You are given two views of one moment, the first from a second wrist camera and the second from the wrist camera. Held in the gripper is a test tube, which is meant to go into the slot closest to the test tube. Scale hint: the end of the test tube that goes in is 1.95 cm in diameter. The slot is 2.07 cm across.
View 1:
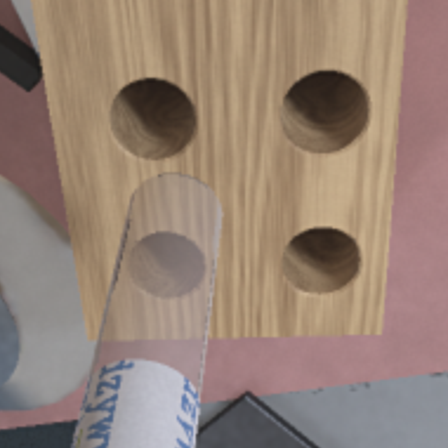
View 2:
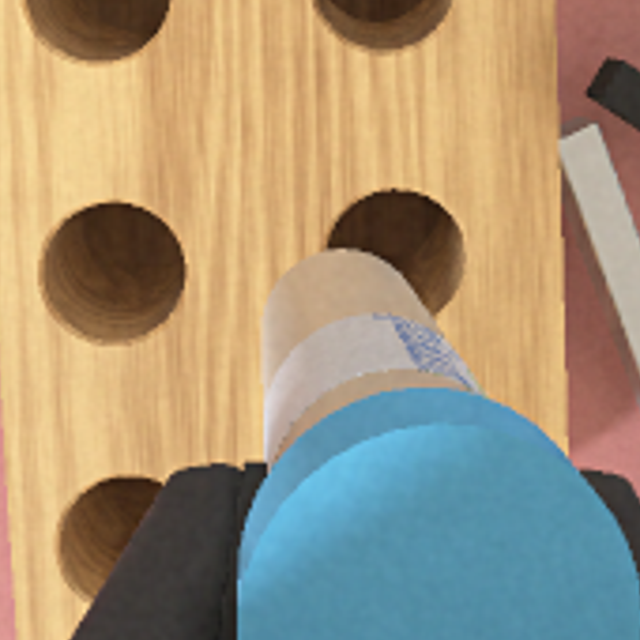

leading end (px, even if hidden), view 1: [175, 210]
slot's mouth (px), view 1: [152, 121]
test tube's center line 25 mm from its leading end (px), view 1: [162, 288]
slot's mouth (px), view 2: [396, 259]
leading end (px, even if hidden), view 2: [341, 328]
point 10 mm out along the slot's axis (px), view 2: [398, 275]
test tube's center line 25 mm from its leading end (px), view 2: [353, 364]
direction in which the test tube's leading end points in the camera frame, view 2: [-0.10, 0.00, 1.00]
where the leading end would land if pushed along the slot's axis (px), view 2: [339, 253]
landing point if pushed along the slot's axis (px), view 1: [186, 125]

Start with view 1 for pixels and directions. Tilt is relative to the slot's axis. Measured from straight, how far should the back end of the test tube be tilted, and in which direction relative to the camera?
7°, toward the camera

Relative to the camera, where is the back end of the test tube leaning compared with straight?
Away from the camera
